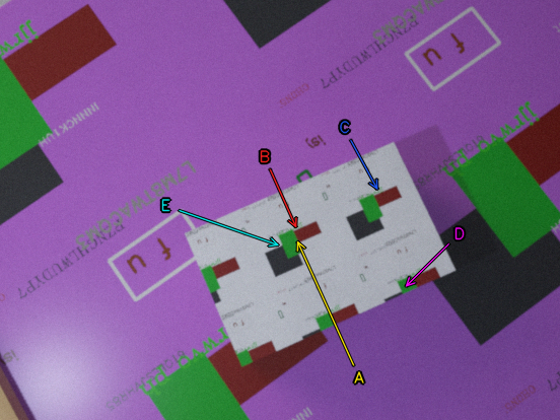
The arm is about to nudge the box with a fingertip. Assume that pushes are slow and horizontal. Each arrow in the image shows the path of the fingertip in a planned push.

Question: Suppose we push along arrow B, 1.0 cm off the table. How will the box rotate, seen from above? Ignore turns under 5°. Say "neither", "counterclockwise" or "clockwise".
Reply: neither
